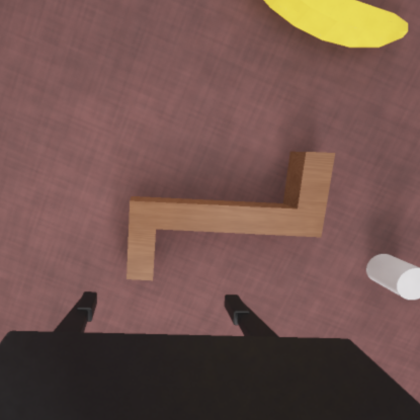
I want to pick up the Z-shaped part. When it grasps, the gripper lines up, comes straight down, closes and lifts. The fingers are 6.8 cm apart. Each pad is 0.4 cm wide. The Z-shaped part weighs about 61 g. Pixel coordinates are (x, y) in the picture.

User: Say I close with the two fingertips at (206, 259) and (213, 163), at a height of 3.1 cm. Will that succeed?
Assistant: No.
